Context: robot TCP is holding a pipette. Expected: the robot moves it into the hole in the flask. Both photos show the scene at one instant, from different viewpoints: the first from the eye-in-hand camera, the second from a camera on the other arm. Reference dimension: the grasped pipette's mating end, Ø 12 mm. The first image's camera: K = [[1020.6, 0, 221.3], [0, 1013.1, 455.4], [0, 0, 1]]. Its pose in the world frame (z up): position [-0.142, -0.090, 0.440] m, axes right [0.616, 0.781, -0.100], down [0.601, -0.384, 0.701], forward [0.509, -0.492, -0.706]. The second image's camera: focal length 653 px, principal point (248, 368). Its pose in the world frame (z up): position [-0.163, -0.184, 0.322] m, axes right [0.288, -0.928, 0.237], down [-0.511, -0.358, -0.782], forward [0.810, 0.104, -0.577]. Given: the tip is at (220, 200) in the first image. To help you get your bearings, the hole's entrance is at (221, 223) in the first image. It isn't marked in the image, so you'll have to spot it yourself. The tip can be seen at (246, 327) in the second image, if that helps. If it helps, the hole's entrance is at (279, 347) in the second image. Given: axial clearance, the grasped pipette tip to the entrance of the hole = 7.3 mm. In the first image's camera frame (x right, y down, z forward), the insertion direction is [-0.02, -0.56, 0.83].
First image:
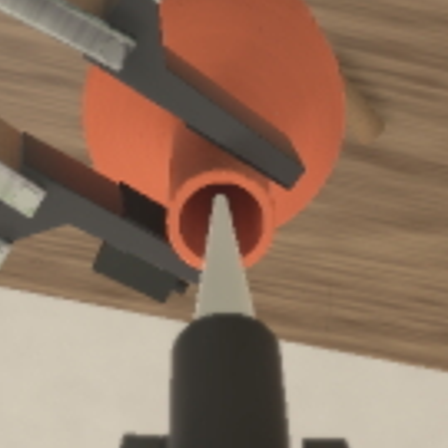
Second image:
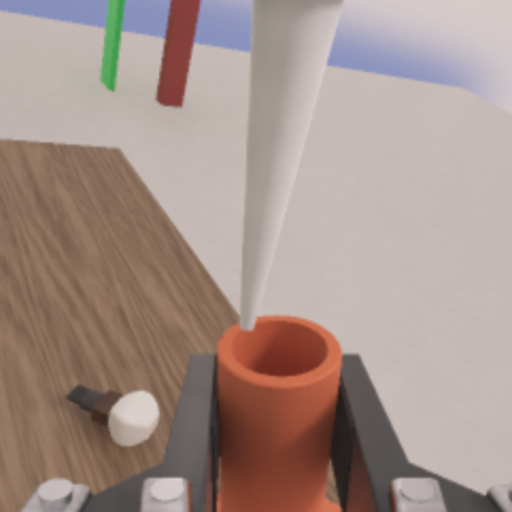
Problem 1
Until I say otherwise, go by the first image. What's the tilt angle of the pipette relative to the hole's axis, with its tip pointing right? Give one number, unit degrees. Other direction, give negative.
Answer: 1

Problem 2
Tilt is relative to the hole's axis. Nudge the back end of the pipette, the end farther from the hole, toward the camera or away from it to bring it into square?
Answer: Toward the camera

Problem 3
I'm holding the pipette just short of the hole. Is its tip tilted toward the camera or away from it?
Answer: Toward the camera.

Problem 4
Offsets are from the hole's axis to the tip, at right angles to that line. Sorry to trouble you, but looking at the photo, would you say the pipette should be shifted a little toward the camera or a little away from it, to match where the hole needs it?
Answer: away
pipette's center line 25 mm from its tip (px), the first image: (222, 268)
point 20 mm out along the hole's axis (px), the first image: (224, 262)
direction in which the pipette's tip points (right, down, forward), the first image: [-0.02, -0.68, 0.74]
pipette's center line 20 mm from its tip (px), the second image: (264, 212)
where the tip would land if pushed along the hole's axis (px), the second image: (245, 362)
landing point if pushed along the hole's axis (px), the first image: (219, 187)

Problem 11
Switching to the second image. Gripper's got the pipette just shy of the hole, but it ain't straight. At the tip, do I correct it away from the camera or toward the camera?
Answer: Away

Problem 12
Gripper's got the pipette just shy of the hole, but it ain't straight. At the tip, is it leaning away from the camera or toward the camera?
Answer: Toward
